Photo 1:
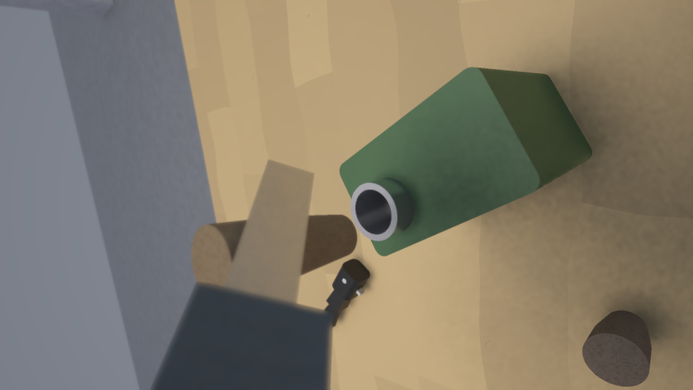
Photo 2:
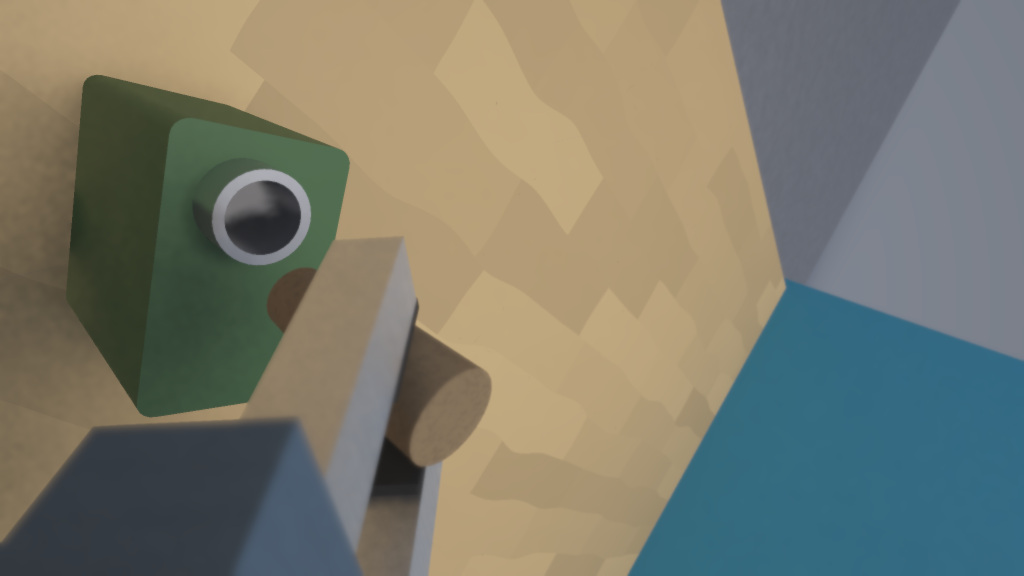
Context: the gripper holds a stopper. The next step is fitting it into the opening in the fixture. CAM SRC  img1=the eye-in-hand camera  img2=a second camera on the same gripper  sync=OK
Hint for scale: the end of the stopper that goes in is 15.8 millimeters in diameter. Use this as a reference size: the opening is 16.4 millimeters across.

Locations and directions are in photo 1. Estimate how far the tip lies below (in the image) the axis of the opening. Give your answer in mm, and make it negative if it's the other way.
3.3

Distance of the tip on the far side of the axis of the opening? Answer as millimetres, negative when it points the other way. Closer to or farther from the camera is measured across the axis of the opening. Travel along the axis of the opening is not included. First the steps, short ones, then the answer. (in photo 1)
Photo 1: tip at (341, 235), opening at (372, 212)
Photo 2: tip at (298, 297), opening at (264, 218)
Let g be the gap along the axis, d the offset away from photo 1's camera, and s the offset downward in photo 1
s ≈ 3.3 mm
In photo 1 it looks 10.9 mm out along the axis: 0.67 g + 0.75 d - 0.01 s = 10.9
In photo 2 it looks 9.0 mm across the axis (down is positive): -0.94 d + 0.34 s = 9.0
Solving: g = 25.7 mm, d = -8.4 mm
So: -8.4

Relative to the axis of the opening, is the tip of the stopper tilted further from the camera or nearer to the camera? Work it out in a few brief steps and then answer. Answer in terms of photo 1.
If it were straight, the stopper would be seen about 47° from end-on
It's seen about 44° from end-on
Its tail end leans 47 - 44 = 3° nearer to the camera, so its tip points further from the camera
So: further

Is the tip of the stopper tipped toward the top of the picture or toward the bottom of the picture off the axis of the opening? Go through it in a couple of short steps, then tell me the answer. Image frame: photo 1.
Tip at (341, 235)
30 mm back along its center line: (253, 254)
If it were straight, that would be at (253, 270)
The difference has a component of 14.5 px toward the top of the picture
At about 4.31 px/mm, that's 14.5 / 4.31 = 3.4 mm
Its tail end leans asin(3.4 / 30) = 7° that way, so its tip points toward the bottom of the picture
So: down
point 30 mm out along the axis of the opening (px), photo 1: (309, 235)
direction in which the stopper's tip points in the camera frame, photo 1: [0.66, -0.08, 0.75]
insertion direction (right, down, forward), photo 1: [0.67, -0.21, 0.71]
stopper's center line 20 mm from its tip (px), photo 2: (365, 350)
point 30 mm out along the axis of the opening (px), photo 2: (339, 265)
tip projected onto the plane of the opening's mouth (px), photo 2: (238, 252)
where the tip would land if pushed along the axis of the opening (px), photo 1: (393, 214)

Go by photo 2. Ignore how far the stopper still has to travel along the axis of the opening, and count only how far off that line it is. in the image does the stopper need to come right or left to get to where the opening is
right

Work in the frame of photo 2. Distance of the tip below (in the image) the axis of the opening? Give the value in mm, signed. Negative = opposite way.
5.7

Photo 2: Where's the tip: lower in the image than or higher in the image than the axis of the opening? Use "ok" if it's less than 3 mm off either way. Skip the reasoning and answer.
lower
